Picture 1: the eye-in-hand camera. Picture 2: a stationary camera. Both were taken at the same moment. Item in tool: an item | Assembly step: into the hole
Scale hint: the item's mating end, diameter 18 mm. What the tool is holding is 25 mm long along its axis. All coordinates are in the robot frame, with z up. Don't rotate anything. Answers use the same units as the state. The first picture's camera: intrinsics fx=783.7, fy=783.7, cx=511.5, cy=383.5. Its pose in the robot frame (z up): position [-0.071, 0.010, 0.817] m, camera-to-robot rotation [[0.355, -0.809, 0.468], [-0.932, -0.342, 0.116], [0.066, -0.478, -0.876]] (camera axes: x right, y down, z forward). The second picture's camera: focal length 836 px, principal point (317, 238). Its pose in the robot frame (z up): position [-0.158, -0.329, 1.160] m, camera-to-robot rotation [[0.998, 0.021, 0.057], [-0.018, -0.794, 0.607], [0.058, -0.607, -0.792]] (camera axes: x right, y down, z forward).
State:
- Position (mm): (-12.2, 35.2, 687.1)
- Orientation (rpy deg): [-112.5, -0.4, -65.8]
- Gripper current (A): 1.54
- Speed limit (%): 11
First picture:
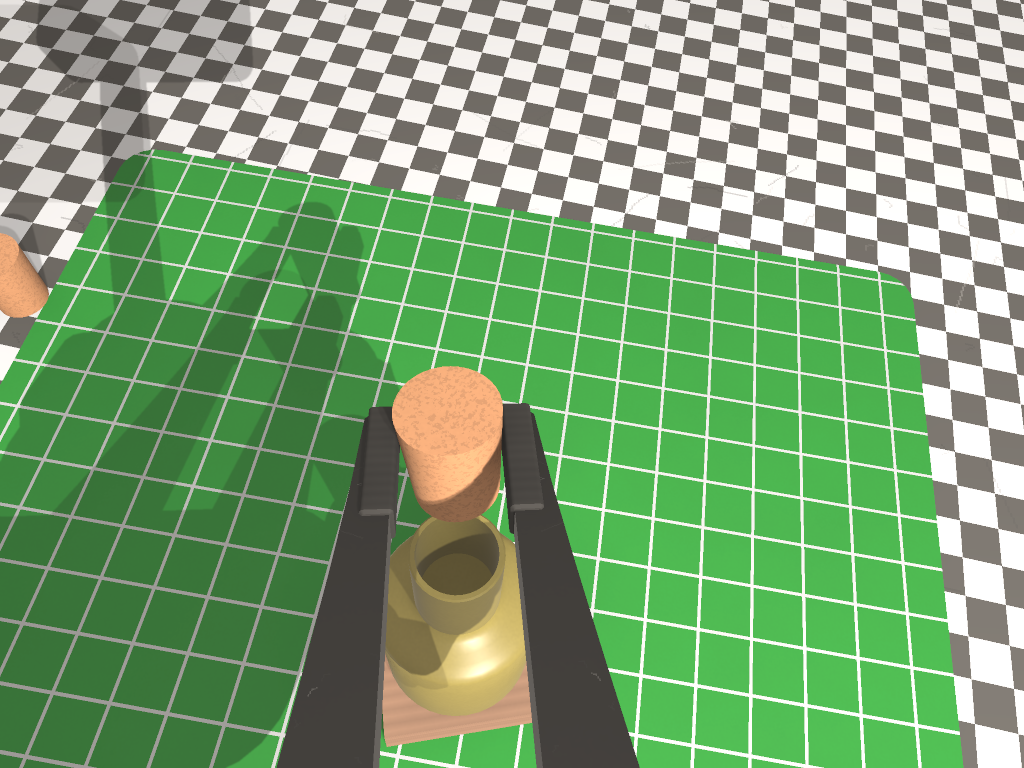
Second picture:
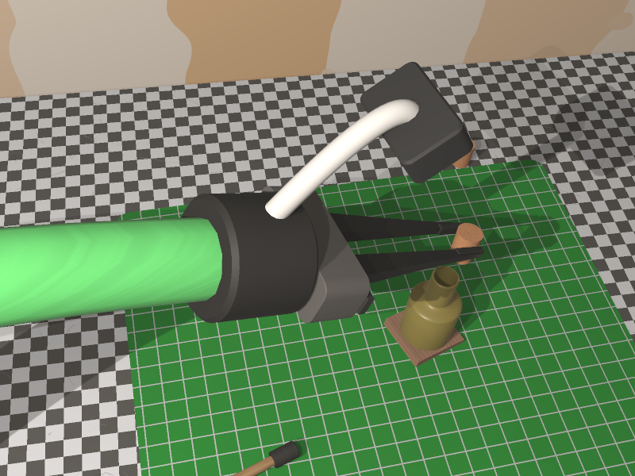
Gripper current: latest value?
1.54 A
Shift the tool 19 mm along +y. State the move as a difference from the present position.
(0.0, 19.0, 0.0)
